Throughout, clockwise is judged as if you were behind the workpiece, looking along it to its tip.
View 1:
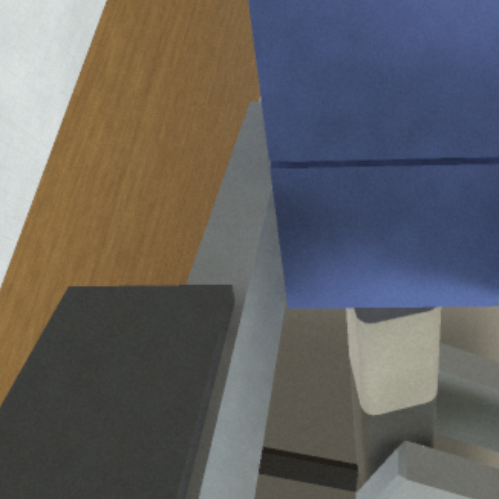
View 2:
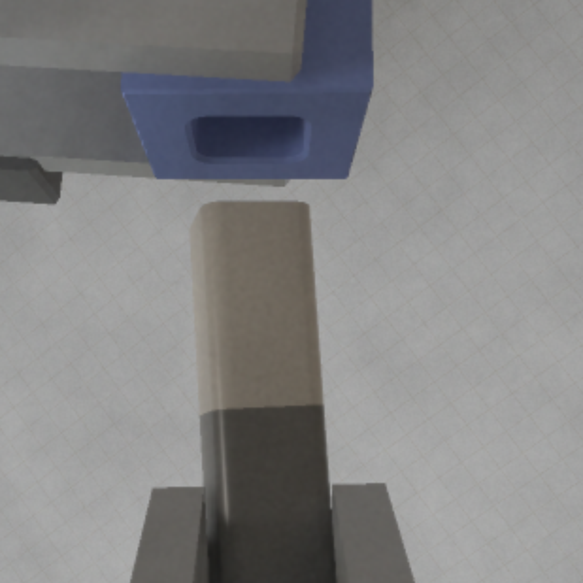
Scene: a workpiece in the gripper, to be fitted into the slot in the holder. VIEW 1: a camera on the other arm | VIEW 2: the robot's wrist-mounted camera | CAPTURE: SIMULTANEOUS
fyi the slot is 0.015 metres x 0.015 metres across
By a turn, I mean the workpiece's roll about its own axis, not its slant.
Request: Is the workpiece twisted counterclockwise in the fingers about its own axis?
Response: no
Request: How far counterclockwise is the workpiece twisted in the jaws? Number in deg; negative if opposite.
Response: -14
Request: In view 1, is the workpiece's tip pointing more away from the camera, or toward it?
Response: toward
